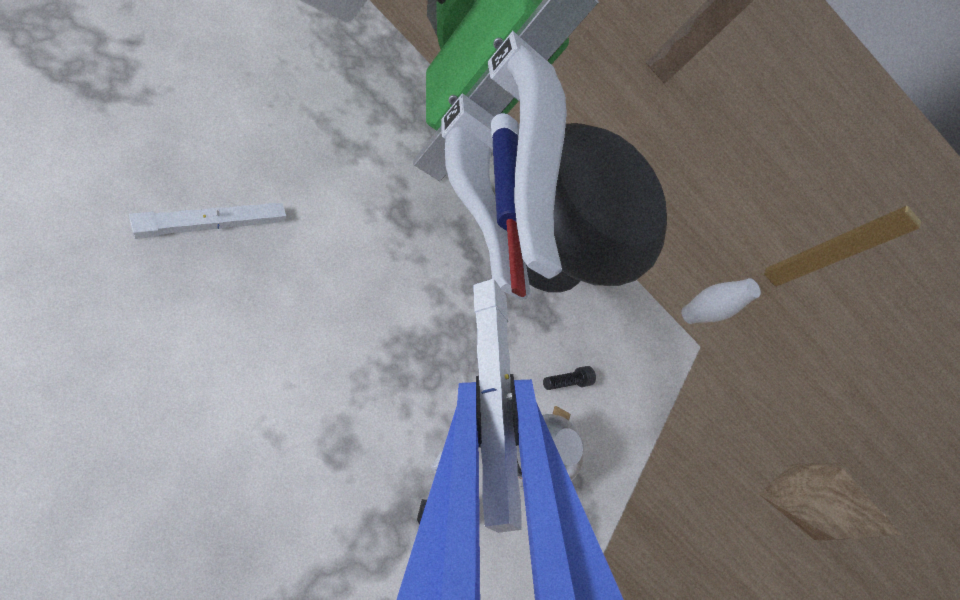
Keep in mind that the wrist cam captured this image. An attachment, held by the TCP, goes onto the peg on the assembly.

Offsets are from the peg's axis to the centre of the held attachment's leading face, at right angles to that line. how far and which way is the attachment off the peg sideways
8.9 mm left
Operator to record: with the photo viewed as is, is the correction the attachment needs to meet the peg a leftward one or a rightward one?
Rightward
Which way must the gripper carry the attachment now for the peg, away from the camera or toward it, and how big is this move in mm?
Away from the camera, 8.2 mm.
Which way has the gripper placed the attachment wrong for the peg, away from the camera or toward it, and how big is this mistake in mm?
Toward the camera, 8.2 mm.
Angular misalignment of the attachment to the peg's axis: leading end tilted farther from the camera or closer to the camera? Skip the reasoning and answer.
Closer
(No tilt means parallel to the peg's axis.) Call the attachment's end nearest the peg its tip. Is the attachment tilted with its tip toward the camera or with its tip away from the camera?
It's tilted 2° with its tip toward the camera.
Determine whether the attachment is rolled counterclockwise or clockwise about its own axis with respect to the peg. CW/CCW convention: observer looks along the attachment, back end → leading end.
Clockwise
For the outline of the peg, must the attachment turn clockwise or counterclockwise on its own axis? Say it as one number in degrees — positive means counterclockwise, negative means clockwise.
25
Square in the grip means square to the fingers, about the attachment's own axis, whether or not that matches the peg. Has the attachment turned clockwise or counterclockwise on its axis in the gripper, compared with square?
Counterclockwise
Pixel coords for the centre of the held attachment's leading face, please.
(490, 290)
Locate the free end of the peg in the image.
(518, 292)
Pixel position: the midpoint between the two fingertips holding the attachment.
(495, 388)
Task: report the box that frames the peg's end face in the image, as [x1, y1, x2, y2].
[511, 288, 526, 296]
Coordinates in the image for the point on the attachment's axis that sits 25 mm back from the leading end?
(494, 362)
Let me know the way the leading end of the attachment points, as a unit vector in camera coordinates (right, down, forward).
[-0.03, -0.82, 0.57]
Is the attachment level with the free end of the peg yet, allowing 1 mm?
No
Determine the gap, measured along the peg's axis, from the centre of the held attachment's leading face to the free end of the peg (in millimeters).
4.8
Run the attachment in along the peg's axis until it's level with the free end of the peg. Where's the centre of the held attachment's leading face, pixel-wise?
(489, 278)
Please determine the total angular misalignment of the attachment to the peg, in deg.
2
